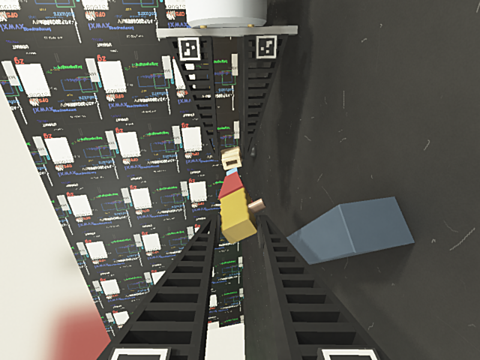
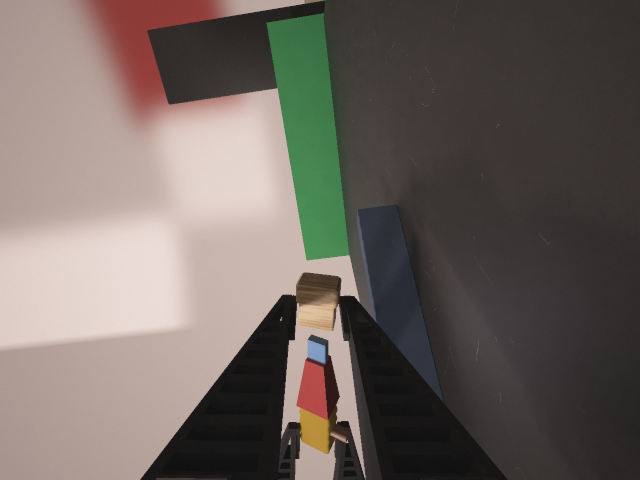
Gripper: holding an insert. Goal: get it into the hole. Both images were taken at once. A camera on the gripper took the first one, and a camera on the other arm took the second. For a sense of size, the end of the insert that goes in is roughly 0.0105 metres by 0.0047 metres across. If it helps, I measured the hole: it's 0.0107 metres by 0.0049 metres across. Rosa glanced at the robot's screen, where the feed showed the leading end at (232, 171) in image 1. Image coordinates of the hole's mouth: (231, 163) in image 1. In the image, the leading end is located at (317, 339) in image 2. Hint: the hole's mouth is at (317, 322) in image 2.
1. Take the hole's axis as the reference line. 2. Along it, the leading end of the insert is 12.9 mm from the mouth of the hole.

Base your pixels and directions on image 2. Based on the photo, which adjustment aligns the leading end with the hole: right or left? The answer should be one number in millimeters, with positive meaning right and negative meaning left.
0
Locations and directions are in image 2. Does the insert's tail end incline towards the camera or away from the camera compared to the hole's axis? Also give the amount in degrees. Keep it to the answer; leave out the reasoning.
2° away
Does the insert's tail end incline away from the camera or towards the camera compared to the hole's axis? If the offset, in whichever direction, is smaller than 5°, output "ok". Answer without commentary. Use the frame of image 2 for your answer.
ok
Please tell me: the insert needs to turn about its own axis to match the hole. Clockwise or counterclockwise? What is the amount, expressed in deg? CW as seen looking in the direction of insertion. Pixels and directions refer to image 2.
16° clockwise
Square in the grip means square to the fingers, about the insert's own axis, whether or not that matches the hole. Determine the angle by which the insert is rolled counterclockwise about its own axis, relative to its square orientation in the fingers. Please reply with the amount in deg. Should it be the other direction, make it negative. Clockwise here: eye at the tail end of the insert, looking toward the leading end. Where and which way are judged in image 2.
30
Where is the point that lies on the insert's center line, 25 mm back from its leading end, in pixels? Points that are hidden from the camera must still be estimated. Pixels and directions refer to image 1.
(234, 185)
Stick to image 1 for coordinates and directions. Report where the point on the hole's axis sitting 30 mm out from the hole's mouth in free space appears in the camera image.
(232, 177)
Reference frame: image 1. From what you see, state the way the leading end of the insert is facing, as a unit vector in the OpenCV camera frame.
[-0.06, -0.47, 0.88]
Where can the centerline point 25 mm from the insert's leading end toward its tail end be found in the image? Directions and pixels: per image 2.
(318, 374)
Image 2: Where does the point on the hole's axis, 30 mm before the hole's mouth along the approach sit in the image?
(316, 368)
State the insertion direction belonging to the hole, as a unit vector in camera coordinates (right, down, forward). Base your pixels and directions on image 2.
[0.03, -0.92, -0.39]
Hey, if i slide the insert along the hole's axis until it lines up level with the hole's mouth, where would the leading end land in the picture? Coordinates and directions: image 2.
(318, 319)
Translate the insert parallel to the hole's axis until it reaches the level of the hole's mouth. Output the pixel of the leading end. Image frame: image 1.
(232, 165)
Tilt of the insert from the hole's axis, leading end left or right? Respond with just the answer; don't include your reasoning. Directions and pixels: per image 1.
left
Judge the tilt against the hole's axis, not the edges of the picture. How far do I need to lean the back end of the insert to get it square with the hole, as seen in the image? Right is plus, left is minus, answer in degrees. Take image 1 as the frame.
-2°
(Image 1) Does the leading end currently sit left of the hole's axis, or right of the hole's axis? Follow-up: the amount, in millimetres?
1 mm right
